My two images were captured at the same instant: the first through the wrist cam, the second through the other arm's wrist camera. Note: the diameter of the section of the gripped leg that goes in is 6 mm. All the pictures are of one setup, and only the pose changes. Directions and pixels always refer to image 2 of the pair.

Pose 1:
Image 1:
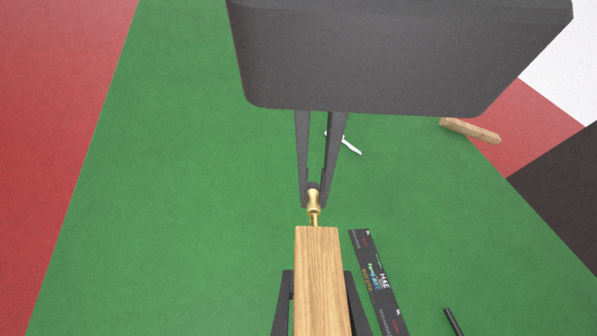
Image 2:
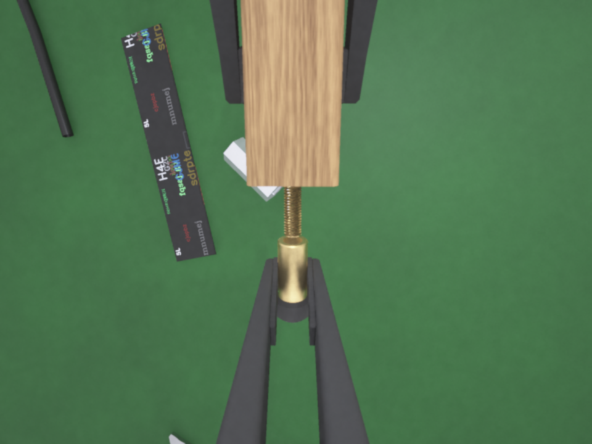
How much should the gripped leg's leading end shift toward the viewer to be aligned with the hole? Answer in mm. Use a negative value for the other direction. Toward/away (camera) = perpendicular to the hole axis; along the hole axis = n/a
0.0

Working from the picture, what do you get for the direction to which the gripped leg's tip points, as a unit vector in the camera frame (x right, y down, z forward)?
[0.00, 0.93, 0.37]

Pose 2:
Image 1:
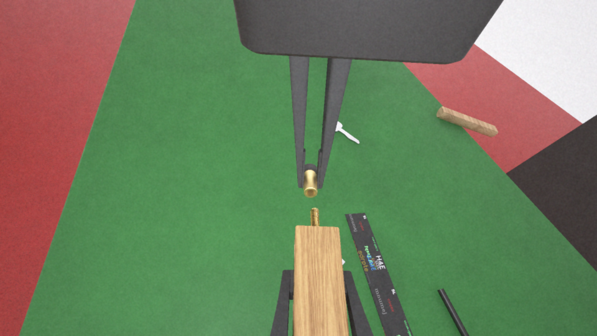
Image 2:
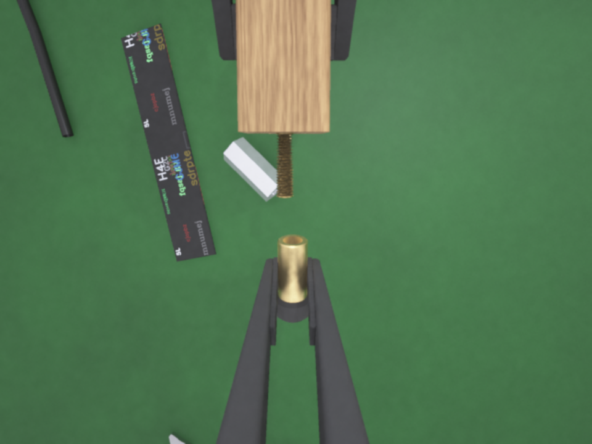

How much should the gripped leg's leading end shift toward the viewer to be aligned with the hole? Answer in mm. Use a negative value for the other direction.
+2.7

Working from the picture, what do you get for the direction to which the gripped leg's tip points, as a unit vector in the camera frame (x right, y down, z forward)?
[0.00, 0.97, 0.22]
